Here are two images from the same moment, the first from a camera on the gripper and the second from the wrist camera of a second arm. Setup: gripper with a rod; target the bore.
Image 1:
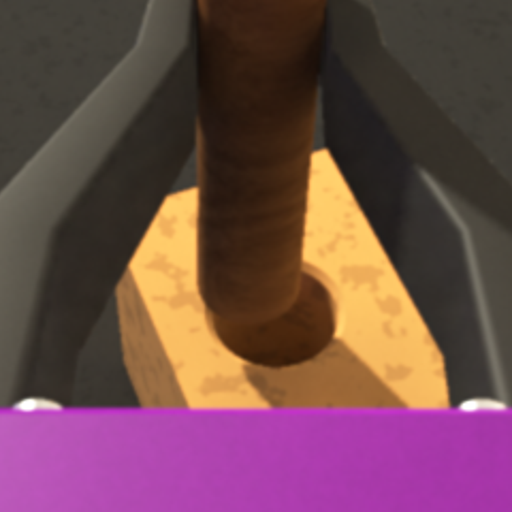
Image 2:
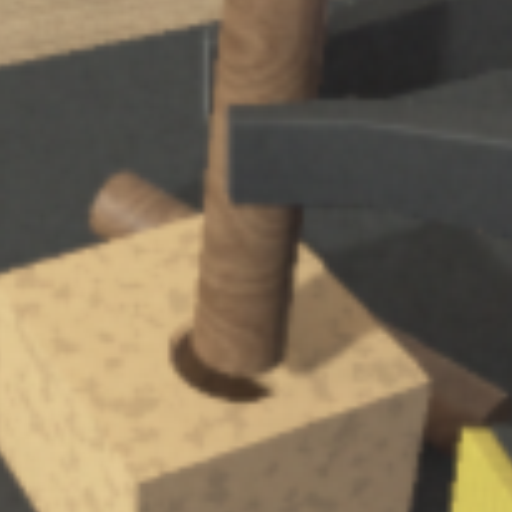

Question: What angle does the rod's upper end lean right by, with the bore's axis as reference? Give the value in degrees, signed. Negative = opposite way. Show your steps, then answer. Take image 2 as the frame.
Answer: Lower end at (238, 344)
50 mm back along its center line: (264, 108)
If it were straight, that would be at (262, 115)
The difference has a component of 0.6 px right
At about 6.35 px/mm, that's 0.6 / 6.35 = 0.1 mm
Its upper end leans asin(0.1 / 50) = 0° that way
Answer: 0

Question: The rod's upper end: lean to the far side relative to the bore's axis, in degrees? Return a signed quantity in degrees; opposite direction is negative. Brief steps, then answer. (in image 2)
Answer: Lower end at (238, 344)
50 mm back along its center line: (264, 108)
If it were straight, that would be at (262, 115)
The difference has a component of 7.2 px to the far side
At about 3.65 px/mm, that's 7.2 / 3.65 = 2.0 mm
Its upper end leans asin(2.0 / 50) = 2° that way, so its lower end points to the near side
Answer: 2

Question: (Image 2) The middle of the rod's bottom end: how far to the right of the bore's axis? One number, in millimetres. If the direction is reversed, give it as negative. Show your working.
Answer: Lower end at (238, 344), bore at (231, 356)
Gap along the axis ≈ 7.0 mm
Pushed straight in, it lands at (235, 373)
Its miss has a component of 5.7 px right
Scale that way ≈ 5.79 px/mm
Offset = 5.7 / 5.79 = 1.0 mm
Answer: 1.0

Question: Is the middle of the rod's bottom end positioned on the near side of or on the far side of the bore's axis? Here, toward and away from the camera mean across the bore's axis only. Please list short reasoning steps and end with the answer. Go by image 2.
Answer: Image 2: lower end at (238, 344), bore at (231, 356)
Image 1: lower end at (248, 281), bore at (275, 310)
Let g be the gap along the axis, d the offset away from image 2's camera, and s the offset to the right in image 2
s ≈ 1.0 mm
In image 2 it looks 2.2 mm out along the axis: 0.72 g + 0.69 d = 2.2
In image 1 it looks -4.3 mm across the axis (right is positive): 0.97 d - 0.23 s = -4.3
Solving: g = 7.1 mm, d = -4.2 mm
Answer: near side
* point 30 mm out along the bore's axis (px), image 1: (277, 179)
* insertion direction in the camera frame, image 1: [0.00, 0.76, 0.64]
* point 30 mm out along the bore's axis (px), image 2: (245, 226)
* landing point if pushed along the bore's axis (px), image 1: (248, 309)
